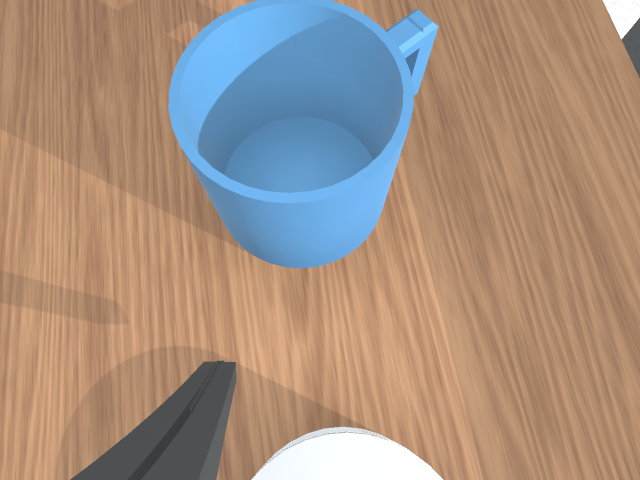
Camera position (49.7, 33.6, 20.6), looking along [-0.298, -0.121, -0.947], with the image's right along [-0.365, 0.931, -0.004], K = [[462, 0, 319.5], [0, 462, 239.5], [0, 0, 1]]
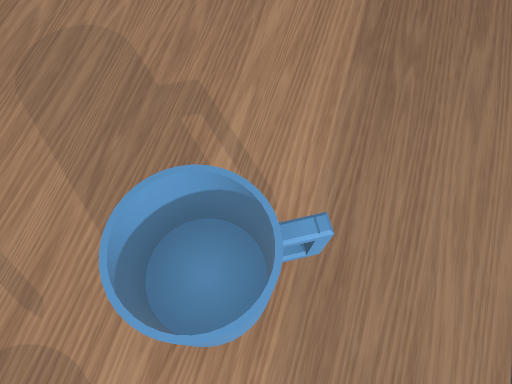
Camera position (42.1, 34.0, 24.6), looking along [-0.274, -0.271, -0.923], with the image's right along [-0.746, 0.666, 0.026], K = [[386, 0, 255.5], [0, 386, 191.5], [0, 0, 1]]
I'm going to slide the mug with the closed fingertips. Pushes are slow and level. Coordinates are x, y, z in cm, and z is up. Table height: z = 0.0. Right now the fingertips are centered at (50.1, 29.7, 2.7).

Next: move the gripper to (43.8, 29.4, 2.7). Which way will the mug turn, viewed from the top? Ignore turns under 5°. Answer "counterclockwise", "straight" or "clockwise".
straight

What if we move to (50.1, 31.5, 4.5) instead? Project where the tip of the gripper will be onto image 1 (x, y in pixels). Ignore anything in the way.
(257, 386)
